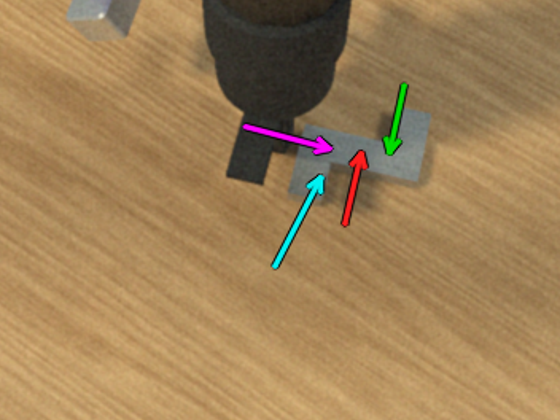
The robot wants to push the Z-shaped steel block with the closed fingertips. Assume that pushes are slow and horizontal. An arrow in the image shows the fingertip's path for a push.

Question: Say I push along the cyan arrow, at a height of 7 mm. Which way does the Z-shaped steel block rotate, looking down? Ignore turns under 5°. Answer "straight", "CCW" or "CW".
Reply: CW
